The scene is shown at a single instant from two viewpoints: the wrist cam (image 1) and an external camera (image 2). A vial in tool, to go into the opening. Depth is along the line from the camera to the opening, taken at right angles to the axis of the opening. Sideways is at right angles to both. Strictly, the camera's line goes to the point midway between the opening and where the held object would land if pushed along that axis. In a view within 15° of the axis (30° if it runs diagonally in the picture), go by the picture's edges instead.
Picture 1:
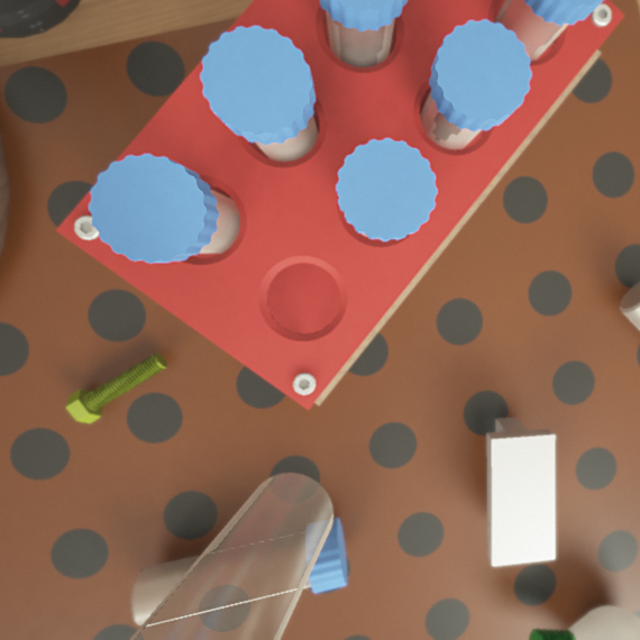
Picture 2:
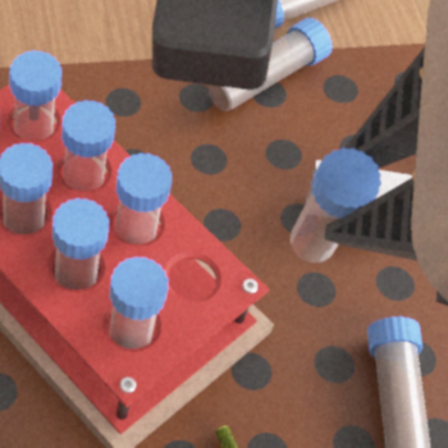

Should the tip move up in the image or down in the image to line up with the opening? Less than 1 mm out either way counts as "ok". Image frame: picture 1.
up

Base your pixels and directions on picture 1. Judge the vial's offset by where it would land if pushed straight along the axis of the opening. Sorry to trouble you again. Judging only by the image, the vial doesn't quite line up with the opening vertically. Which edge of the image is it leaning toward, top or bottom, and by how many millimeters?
Bottom, 40 mm

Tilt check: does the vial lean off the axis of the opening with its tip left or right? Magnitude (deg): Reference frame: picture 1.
right, 11 deg

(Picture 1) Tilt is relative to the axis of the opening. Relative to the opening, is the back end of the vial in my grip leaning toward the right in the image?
No

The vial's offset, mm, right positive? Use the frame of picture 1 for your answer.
1 mm

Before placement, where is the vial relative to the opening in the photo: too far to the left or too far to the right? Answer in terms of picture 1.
It's too far to the right.

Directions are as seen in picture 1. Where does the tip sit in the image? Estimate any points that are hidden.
x=292, y=511

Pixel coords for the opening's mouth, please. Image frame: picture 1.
x=303, y=298

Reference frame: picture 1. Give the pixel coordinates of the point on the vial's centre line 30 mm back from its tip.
x=231, y=607

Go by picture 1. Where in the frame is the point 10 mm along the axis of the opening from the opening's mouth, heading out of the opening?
x=299, y=302

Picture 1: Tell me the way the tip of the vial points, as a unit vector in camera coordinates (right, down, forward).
[0.00, -0.08, 1.00]

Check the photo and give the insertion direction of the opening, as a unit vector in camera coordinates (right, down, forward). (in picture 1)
[-0.18, -0.07, 0.98]

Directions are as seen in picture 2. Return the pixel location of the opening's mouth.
x=192, y=276

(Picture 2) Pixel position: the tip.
x=312, y=241

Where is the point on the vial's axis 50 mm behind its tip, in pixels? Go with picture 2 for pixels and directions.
x=340, y=192

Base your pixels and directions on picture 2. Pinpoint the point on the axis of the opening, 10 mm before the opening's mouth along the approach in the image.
x=195, y=265

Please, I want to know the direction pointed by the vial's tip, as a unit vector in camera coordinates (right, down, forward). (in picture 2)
[-0.01, 0.40, 0.91]

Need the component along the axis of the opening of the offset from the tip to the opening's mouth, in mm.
41 mm

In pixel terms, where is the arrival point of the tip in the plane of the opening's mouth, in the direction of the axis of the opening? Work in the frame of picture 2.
x=291, y=292

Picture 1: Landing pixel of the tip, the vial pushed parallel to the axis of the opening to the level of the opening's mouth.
x=309, y=442

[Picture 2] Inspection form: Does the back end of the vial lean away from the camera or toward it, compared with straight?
The back end leans 10° toward the camera.

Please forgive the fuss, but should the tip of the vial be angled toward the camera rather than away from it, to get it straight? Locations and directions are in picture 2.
Yes

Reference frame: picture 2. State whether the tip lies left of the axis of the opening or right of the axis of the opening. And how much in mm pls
right, 40 mm

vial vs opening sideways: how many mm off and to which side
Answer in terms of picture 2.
40 mm, right
